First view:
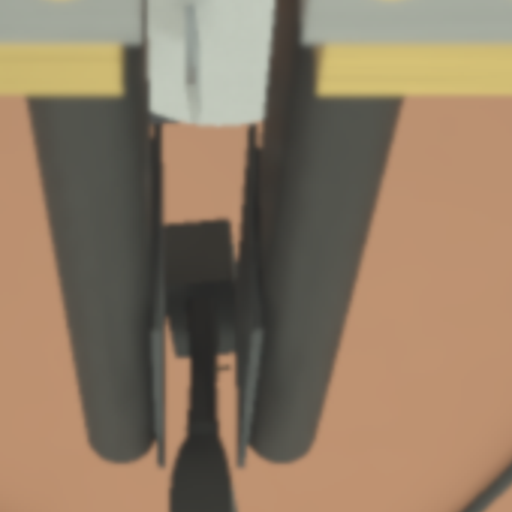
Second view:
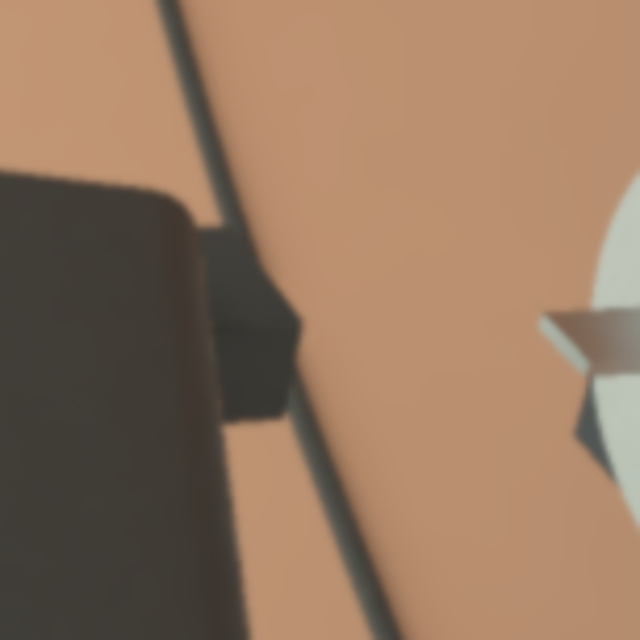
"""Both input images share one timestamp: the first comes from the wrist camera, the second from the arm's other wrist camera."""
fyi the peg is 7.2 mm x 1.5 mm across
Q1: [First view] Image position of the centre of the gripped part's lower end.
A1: (201, 257)
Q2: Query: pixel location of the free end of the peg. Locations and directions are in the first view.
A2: (193, 103)
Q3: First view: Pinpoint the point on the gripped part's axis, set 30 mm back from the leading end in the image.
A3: (204, 438)
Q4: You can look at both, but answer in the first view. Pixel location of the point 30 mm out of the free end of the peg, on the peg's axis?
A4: (194, 259)
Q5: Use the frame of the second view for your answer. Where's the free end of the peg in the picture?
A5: (563, 344)
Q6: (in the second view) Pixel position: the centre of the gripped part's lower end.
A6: (258, 319)
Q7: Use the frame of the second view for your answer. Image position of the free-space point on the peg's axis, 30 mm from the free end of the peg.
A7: (216, 369)
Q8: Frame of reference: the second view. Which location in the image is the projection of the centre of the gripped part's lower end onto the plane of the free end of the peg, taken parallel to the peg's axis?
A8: (520, 303)
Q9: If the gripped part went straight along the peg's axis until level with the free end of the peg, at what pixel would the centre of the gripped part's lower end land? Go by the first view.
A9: (200, 138)
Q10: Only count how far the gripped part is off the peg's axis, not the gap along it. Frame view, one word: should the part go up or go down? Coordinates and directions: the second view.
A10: down
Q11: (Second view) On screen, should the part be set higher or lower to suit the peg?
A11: lower
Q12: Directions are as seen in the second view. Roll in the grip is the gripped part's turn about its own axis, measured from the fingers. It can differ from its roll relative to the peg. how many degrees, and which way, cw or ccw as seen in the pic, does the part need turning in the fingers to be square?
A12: 7° cw
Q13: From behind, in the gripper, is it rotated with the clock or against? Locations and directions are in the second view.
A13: against
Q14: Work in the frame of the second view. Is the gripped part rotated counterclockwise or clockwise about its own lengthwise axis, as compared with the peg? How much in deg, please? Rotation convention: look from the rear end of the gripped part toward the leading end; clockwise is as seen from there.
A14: 0 degrees
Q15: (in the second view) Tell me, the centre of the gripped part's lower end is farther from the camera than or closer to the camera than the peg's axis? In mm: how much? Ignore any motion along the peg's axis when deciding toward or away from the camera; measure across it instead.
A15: Farther, 5.6 mm
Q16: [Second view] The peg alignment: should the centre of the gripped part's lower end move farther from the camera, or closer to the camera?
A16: Closer
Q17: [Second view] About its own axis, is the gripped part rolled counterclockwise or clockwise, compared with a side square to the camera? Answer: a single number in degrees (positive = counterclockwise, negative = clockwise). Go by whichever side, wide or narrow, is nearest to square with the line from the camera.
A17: -34
